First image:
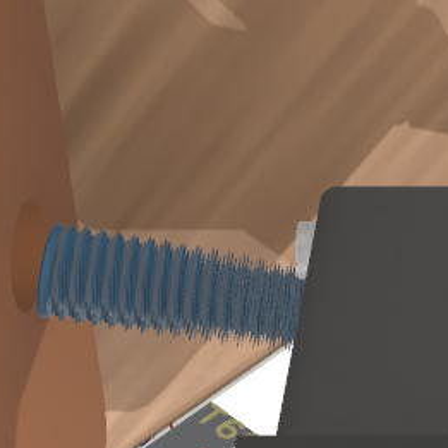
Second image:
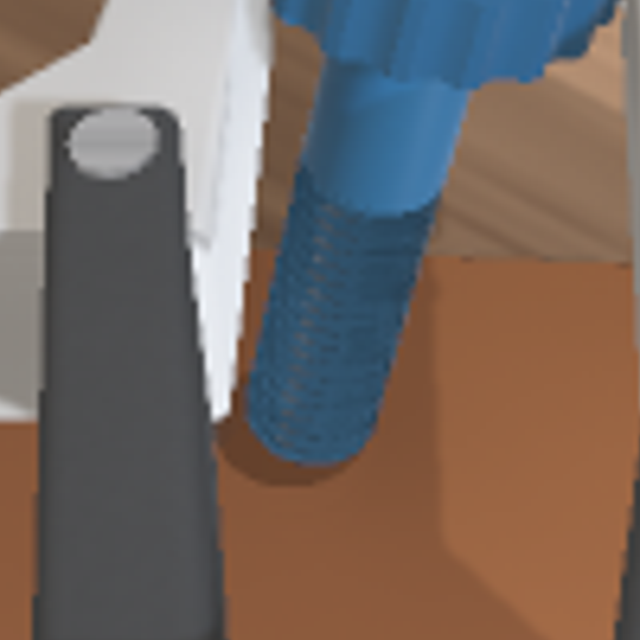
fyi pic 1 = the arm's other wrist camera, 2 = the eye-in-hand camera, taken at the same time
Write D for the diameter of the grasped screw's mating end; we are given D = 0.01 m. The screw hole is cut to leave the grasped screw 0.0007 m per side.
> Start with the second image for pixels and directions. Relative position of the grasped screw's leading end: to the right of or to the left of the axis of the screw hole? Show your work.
Leading end at [310, 412], screw hole at [292, 421]
Gap along the axis ≈ 1.8 mm
Pushed straight in, it lands at [309, 428]
Its miss has a component of 17.9 px to the right
Scale that way ≈ 13.67 px/mm
Offset = 17.9 / 13.67 = 1.3 mm
Answer: Right

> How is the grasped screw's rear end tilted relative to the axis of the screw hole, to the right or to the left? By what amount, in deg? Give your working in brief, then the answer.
Leading end at [310, 412]
30 mm back along its center line: [383, 127]
If it were straight, that would be at [314, 122]
The difference has a component of 69.7 px to the right
At about 15.38 px/mm, that's 69.7 / 15.38 = 4.5 mm
Its rear end leans asin(4.5 / 30) = 9° that way, so its leading end points to the left
Answer: 9° right

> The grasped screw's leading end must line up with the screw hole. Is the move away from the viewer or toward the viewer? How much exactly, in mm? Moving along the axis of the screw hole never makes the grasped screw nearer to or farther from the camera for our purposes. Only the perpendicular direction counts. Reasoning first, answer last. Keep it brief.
The second image: leading end at [310, 412], screw hole at [292, 421]
The first image: leading end at [47, 269], screw hole at [28, 255]
Let g be the gap along the axis, d the offset away from the second image's camera, and s the offset to the right in the second image
s ≈ 1.3 mm
In the second image it looks 0.7 mm out along the axis: 0.61 g + 0.8 d = 0.7
In the first image it looks 1.9 mm out along the axis: 0.96 g + 0.2 d + 0.19 s = 1.9
Solving: g = 1.8 mm, d = -0.5 mm
Answer: 0.5 mm away
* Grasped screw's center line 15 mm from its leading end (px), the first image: [198, 293]
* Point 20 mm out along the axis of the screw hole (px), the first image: [230, 265]
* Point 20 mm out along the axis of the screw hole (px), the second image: [293, 238]
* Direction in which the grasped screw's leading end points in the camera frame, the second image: [-0.21, 0.77, 0.60]
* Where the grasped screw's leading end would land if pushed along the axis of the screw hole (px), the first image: [29, 268]

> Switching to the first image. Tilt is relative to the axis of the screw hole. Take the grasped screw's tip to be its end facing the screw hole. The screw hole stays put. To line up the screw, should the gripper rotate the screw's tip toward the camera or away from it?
Rotate the tip 6° away from the camera.
